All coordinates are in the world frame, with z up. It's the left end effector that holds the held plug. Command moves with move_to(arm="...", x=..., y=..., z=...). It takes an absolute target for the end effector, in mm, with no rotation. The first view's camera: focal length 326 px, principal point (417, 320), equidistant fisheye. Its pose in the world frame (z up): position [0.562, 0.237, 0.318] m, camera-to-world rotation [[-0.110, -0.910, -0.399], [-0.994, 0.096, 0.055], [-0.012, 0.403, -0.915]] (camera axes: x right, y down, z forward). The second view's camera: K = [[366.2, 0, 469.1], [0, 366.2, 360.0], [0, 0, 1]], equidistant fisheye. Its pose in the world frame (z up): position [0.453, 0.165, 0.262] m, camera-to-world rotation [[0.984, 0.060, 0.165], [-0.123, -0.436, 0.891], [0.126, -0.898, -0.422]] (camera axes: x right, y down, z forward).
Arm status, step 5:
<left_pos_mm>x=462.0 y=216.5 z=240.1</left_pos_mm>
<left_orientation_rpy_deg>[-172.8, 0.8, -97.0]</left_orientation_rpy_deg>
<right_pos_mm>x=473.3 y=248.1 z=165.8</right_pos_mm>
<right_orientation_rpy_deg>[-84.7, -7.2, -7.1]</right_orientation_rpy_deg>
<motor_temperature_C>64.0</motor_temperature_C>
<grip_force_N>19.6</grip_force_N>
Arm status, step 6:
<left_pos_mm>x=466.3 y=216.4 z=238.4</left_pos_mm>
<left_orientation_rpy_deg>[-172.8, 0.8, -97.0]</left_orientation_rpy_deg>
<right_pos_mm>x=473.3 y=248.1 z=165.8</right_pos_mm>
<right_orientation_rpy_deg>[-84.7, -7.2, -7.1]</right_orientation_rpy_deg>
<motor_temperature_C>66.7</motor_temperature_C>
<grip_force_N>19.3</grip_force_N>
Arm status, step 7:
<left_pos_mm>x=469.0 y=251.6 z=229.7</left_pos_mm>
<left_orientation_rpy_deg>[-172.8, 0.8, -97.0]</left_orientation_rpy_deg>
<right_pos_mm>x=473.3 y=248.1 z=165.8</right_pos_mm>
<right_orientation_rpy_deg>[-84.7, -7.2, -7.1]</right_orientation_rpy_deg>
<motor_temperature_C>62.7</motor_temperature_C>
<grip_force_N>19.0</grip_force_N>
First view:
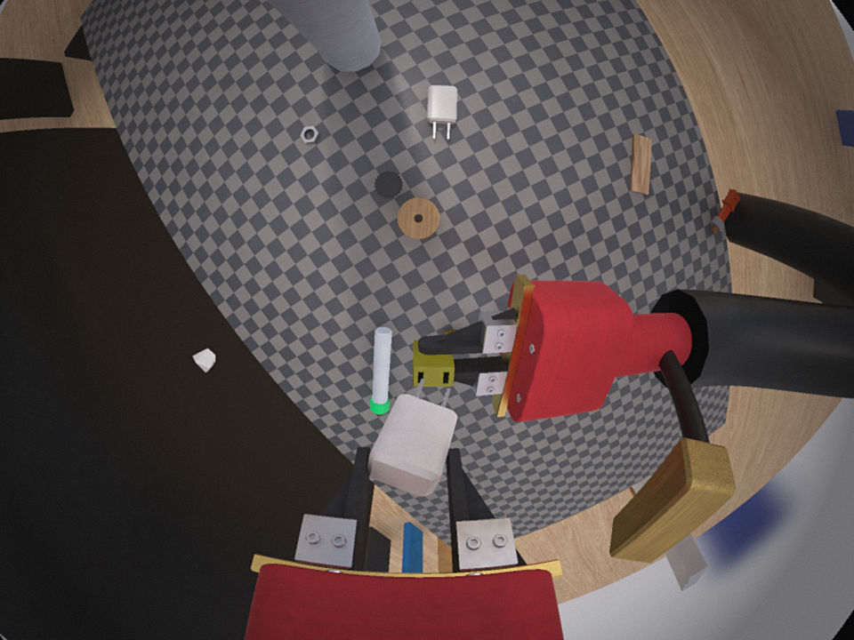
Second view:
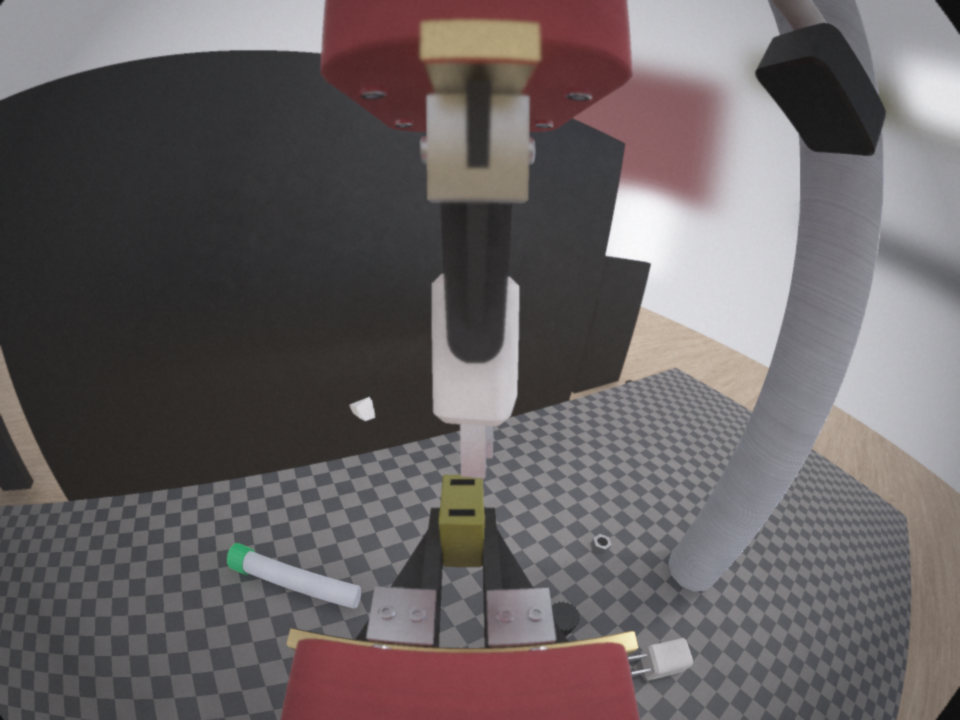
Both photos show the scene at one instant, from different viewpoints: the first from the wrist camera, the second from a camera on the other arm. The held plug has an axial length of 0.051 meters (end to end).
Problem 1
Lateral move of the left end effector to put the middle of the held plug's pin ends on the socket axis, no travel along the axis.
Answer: move_to(arm="left", x=464.6, y=252.1, z=229.1)

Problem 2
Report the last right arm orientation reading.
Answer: [-84.7, -7.2, -7.1]

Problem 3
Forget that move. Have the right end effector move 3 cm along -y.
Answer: move_to(arm="right", x=473.3, y=218.1, z=165.8)
